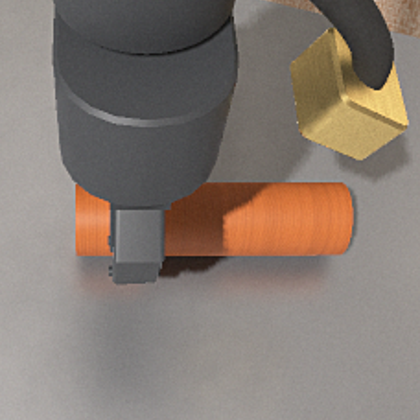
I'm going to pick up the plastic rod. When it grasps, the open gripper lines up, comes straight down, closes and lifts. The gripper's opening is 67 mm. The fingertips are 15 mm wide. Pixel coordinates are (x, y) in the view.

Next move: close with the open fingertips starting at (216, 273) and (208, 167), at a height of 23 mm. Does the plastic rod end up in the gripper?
Yes.
